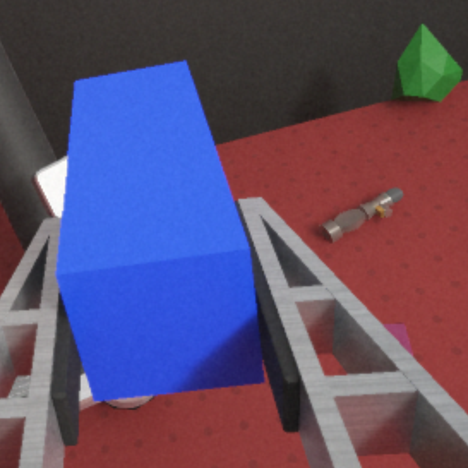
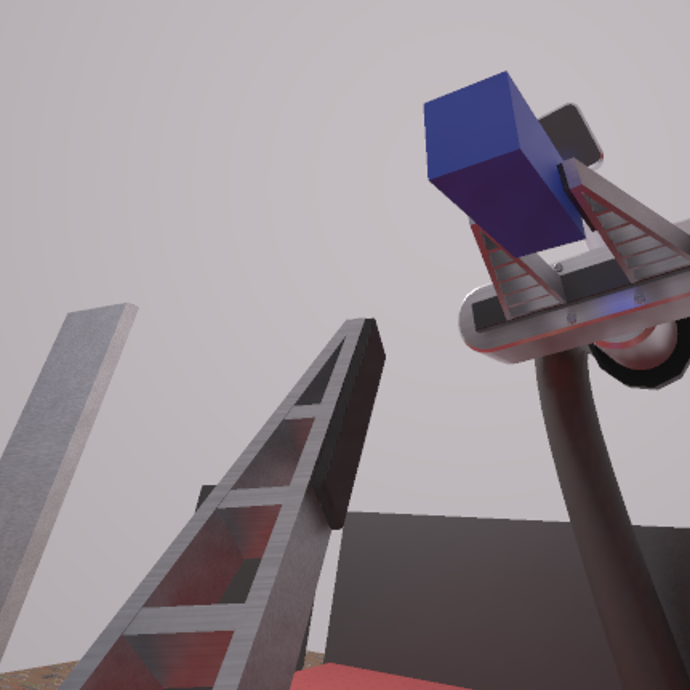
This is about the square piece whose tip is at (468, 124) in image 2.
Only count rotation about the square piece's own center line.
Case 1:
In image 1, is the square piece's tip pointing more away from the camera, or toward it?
Away
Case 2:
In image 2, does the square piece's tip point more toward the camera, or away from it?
Toward
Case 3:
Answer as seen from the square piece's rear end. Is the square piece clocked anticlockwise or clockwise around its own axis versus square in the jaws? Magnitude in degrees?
3° anticlockwise
